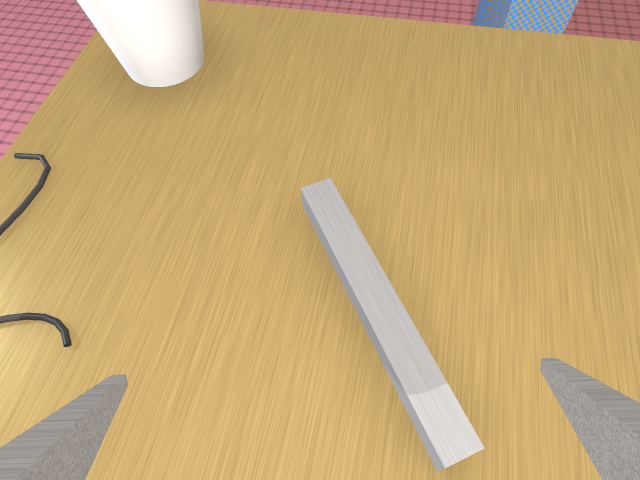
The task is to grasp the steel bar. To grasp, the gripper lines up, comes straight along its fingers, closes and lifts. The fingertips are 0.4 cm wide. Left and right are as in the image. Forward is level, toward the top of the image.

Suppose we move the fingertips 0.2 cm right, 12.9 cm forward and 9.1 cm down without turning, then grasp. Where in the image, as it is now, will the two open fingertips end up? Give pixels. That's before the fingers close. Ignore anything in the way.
[239, 196] and [428, 188]

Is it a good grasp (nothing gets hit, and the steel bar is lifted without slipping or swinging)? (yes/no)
no

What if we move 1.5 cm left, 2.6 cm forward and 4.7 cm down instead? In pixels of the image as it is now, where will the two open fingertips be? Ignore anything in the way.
[151, 343] and [436, 331]

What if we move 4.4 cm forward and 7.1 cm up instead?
[29, 40] and [625, 11]

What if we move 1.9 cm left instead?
[58, 380] and [468, 364]
